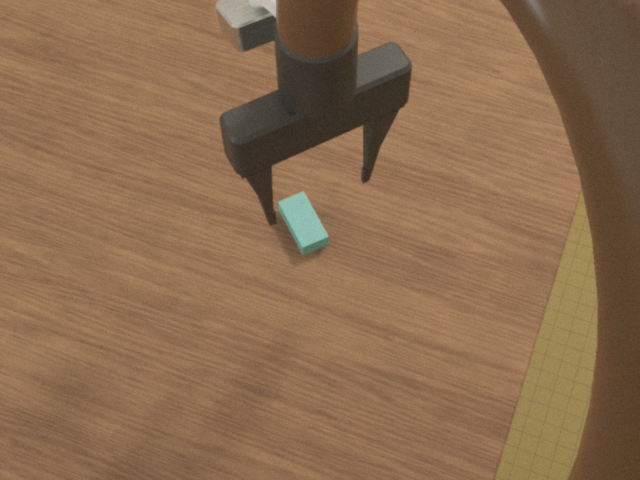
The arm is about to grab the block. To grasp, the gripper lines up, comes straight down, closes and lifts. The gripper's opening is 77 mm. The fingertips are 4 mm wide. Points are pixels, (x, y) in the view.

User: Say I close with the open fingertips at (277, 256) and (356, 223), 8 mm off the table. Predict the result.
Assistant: It's held firmly, and lifts cleanly.
